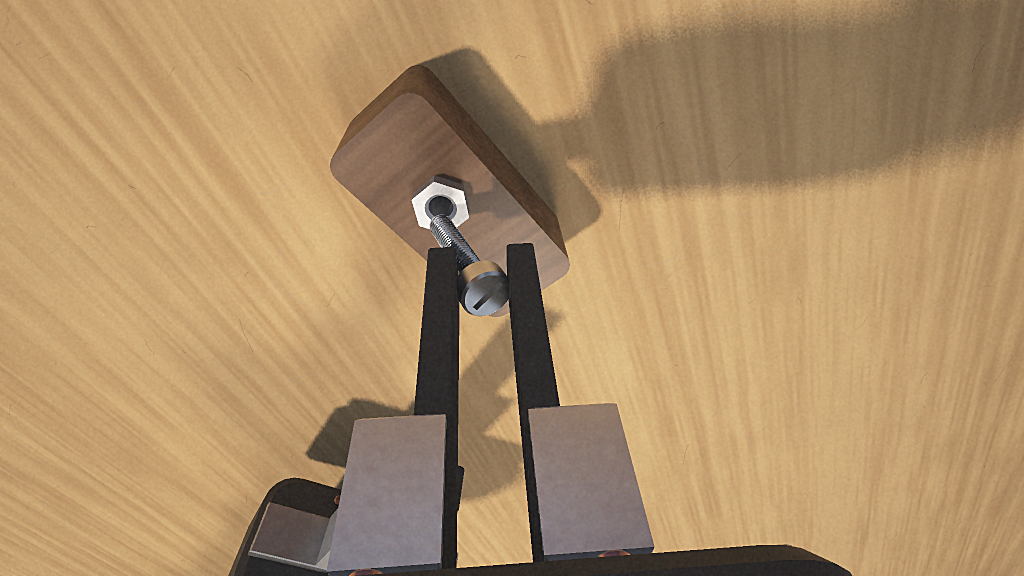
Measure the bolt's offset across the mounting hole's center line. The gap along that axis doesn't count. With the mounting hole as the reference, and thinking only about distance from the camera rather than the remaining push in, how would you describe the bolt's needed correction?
Closer to the camera

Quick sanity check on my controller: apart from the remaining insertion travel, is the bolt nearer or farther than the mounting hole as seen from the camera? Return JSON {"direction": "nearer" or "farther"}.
{"direction": "farther"}

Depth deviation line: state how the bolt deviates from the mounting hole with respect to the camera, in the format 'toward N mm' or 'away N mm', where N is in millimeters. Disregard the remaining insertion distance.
away 3.6 mm

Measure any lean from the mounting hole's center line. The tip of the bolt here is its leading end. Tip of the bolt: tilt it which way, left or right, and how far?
19.9° to the right

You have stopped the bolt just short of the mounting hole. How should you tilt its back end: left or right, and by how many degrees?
Left, 19.9°

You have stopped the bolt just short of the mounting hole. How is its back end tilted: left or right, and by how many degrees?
Right, 19.9°
